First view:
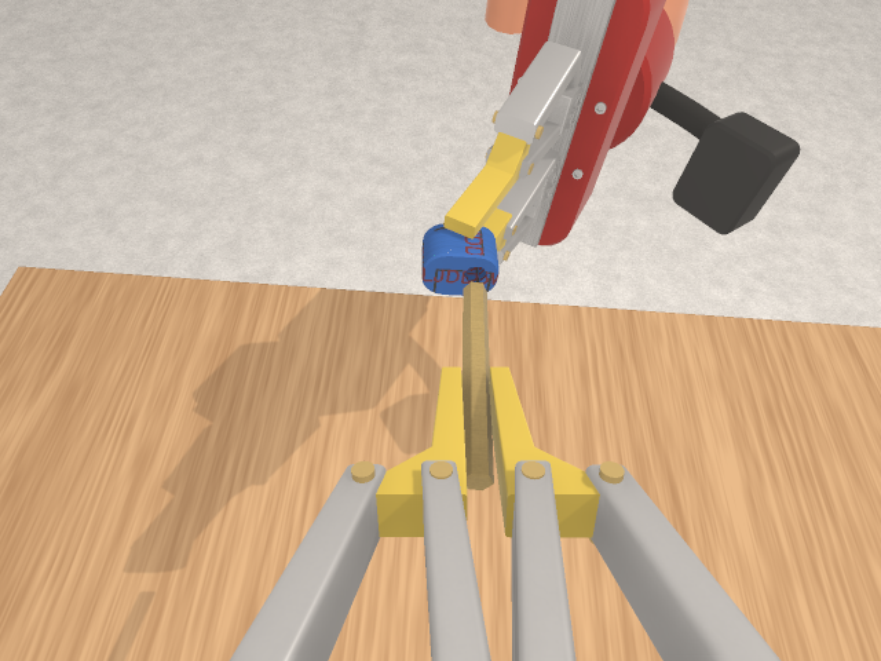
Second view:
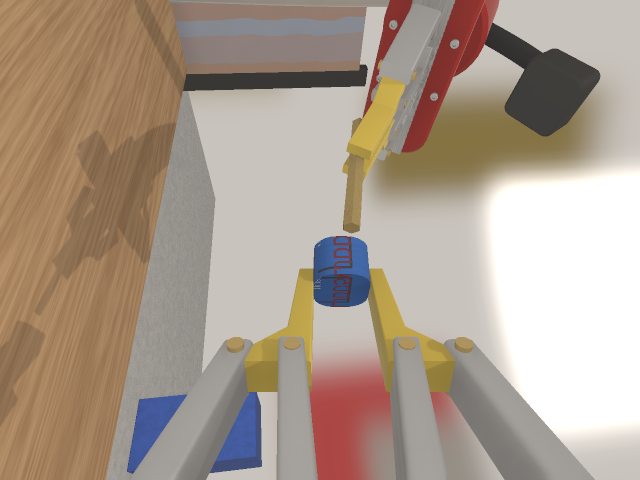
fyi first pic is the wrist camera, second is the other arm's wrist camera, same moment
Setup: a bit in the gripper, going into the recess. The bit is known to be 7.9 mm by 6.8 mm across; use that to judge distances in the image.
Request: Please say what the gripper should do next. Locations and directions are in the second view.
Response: Tilt the bit's rear end 5.8 degrees left and 4.4 degrees closer to the camera, pivoting on its tip. Twist it 2.0 degrees counterclockwise, as seen from its rear end. Move the bit 3.0 mm left and 1.5 mm closer to the camera. Then slide it straight in.
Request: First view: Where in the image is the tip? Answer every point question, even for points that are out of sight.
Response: (475, 289)
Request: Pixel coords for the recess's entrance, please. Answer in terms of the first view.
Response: (475, 274)
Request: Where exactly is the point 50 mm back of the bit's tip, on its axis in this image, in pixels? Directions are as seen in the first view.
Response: (476, 414)
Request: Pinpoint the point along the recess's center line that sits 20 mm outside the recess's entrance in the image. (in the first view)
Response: (479, 319)
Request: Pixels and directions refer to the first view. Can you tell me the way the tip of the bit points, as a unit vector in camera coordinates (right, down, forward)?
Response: [0.04, -0.70, 0.71]
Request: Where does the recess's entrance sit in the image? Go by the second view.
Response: (344, 247)
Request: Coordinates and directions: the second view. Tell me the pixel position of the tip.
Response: (351, 228)
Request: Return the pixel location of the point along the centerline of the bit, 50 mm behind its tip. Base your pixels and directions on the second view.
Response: (357, 148)
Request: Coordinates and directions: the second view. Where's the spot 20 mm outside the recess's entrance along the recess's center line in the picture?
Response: (342, 206)
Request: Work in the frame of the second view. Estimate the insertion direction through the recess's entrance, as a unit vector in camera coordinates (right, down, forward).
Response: [0.00, 0.82, -0.57]
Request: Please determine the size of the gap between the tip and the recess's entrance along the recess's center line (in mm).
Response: 10.0 mm
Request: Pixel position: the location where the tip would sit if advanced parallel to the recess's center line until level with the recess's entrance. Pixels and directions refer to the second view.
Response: (352, 249)
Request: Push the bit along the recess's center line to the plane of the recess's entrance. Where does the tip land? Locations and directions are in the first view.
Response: (473, 268)
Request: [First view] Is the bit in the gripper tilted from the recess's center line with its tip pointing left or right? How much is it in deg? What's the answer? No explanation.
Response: right, 2.5 degrees
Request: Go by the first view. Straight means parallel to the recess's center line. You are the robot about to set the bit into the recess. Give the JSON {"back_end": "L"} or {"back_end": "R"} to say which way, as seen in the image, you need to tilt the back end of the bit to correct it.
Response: {"back_end": "R"}
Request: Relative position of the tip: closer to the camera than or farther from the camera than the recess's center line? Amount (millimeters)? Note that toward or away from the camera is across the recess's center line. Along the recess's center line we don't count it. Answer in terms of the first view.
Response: closer, 3.3 mm
